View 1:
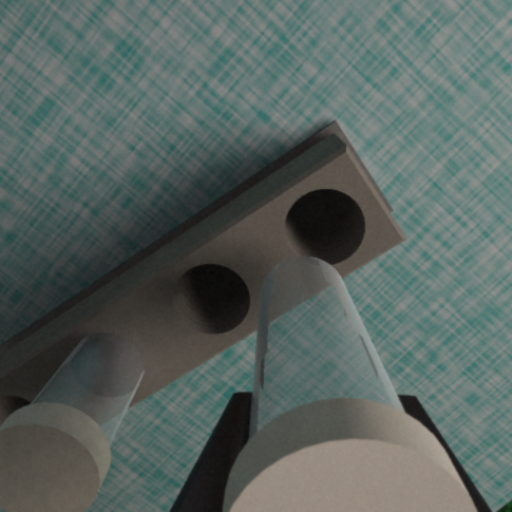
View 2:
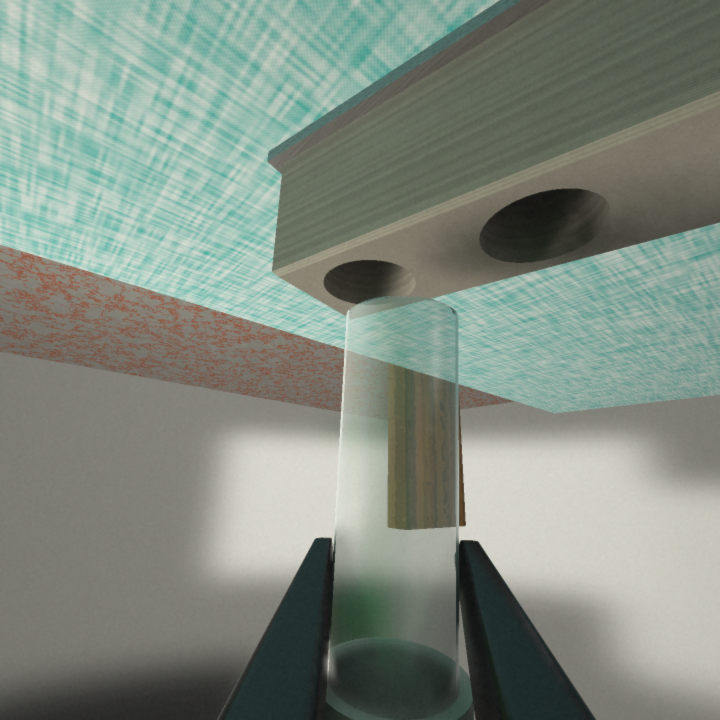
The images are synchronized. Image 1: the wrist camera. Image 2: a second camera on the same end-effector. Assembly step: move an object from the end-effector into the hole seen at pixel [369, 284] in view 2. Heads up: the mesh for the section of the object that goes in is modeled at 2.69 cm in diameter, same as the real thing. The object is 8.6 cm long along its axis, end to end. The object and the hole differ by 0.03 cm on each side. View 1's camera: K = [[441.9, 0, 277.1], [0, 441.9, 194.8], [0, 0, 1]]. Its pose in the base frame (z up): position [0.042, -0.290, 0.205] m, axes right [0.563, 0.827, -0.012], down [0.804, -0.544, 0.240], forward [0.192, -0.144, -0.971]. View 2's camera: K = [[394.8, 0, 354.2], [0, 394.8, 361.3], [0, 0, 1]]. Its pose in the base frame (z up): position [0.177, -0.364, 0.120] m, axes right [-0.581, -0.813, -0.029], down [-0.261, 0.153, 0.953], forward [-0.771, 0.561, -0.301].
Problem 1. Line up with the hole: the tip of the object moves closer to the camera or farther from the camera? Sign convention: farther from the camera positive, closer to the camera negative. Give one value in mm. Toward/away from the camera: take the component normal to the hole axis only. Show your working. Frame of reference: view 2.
View 2: tip at [401, 313], hole at [369, 284]
View 1: tip at [302, 297], hole at [324, 228]
Let g be the gap along the axis, d the offset away from view 2's camera, and s the offset to the right in view 2
s ≈ 8.7 mm
In view 2 it looks 6.9 mm out along the axis: 0.88 g + 0.48 d - 0.02 s = 6.9
In view 1 it looks 18.6 mm out along the axis: 0.32 g - 0.92 d - 0.24 s = 18.6
Solving: g = 17.1 mm, d = -16.6 mm
=> 16.6

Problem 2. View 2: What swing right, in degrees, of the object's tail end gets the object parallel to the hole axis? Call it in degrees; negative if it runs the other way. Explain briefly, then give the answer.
Tip at [401, 313]
50 mm back along its center line: [395, 531]
If it were straight, that would be at [403, 535]
The difference has a component of 6.6 px left
At about 4.72 px/mm, that's 6.6 / 4.72 = 1.4 mm
Its tail end leans asin(1.4 / 50) = 2° that way, so its tip points right
=> 2

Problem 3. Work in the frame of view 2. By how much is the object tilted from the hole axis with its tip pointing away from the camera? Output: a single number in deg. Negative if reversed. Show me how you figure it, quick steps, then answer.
Tip at [401, 313]
50 mm back along its center line: [395, 531]
If it were straight, that would be at [403, 535]
The difference has a component of 2.7 px farther from the camera
At about 0.55 px/mm, that's 2.7 / 0.55 = 4.9 mm
Its tail end leans asin(4.9 / 50) = 6° that way, so its tip points closer to the camera
=> -6
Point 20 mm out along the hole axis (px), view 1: [331, 249]
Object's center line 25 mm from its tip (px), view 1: [309, 333]
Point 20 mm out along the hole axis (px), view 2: [368, 347]
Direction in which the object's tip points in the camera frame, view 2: [0.05, -0.98, 0.20]
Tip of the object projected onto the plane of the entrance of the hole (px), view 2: [401, 253]
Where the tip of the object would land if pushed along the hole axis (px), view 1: [300, 274]
